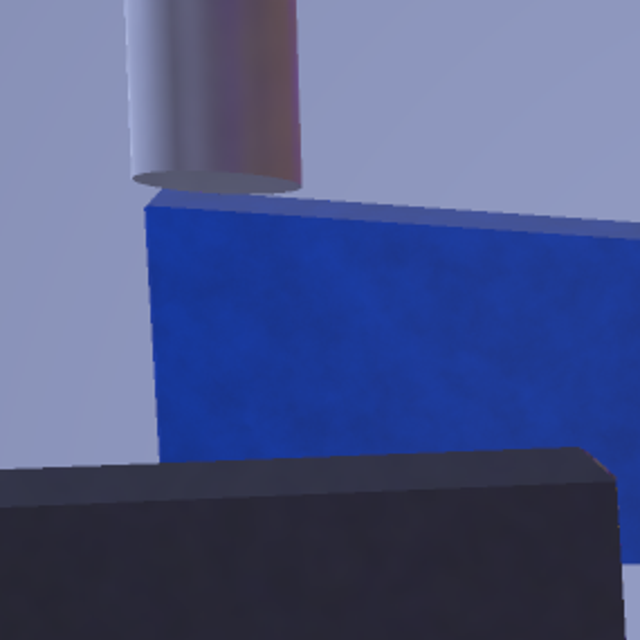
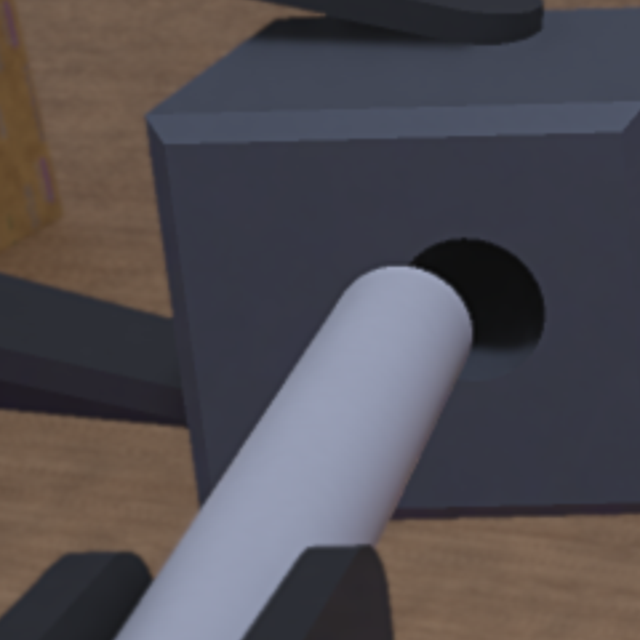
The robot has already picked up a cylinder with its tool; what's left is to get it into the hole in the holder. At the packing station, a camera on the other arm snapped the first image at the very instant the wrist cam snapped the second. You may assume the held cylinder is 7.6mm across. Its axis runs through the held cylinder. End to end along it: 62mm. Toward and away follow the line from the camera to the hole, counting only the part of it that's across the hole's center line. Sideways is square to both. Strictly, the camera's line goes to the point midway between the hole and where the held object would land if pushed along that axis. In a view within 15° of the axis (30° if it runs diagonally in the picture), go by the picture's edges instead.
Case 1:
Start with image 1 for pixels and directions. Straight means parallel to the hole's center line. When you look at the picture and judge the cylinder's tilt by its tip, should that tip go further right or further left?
The tip should go further right.

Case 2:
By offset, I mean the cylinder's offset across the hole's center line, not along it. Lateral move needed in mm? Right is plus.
3.4 mm
